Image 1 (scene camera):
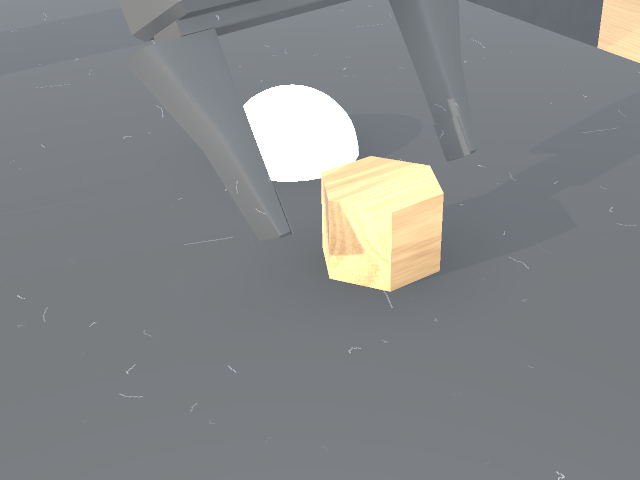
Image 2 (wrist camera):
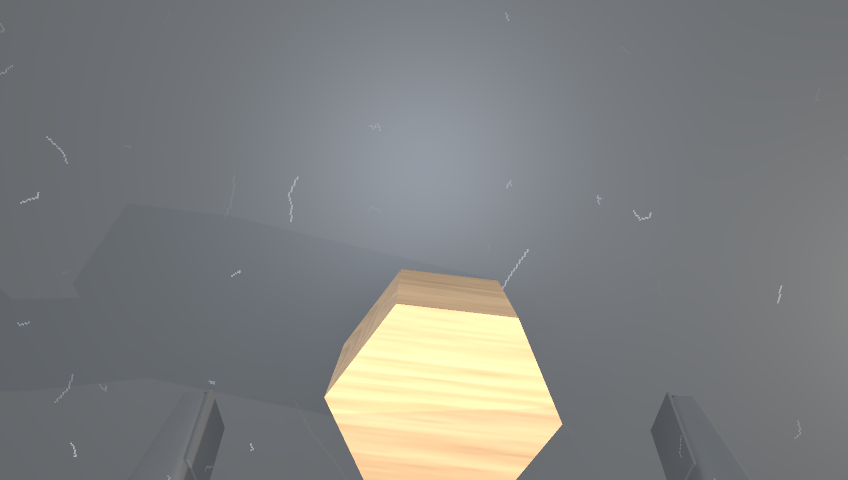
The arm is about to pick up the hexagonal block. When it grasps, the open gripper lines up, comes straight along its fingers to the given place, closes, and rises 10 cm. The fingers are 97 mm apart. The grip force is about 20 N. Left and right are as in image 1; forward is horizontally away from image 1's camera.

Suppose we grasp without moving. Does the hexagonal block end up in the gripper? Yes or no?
Yes
